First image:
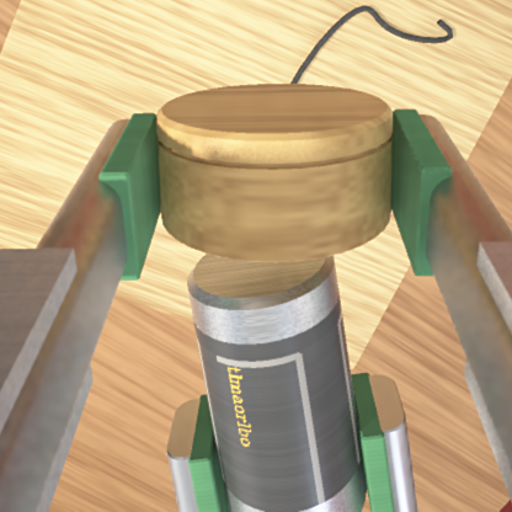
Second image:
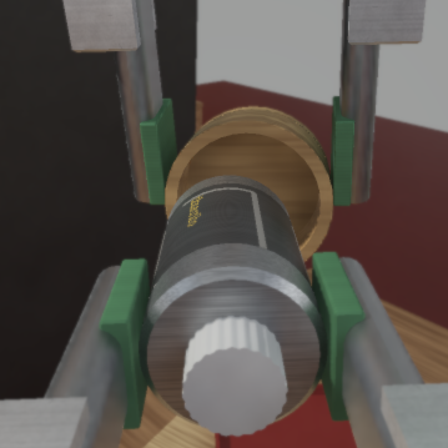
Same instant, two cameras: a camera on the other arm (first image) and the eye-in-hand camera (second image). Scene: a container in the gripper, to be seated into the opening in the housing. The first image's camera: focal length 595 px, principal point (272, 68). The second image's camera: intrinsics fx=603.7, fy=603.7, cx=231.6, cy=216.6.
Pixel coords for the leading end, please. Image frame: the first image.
(259, 261)

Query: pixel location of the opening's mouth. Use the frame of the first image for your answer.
(275, 208)

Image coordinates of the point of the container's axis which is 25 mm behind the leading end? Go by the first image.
(273, 344)

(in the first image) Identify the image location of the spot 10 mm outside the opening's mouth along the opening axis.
(276, 245)

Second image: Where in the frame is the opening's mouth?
(247, 204)

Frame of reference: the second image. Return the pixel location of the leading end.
(229, 233)

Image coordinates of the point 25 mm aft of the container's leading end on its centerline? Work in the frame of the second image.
(230, 265)

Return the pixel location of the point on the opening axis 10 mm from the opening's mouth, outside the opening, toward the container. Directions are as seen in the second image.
(244, 214)

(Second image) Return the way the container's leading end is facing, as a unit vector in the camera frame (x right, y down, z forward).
[-0.02, -0.33, 0.94]

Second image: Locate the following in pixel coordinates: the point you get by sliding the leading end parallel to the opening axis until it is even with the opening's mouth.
(234, 216)

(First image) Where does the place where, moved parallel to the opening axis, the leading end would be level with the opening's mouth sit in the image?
(258, 202)

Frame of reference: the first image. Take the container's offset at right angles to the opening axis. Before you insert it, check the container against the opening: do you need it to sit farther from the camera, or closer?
Closer

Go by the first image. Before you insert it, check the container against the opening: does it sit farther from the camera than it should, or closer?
Farther

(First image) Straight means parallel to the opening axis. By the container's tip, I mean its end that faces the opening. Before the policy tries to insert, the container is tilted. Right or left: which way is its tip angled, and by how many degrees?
Left, 8 degrees

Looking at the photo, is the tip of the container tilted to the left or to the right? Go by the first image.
To the left.

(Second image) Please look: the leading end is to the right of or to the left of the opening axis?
left

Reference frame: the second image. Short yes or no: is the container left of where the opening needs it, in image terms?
Yes
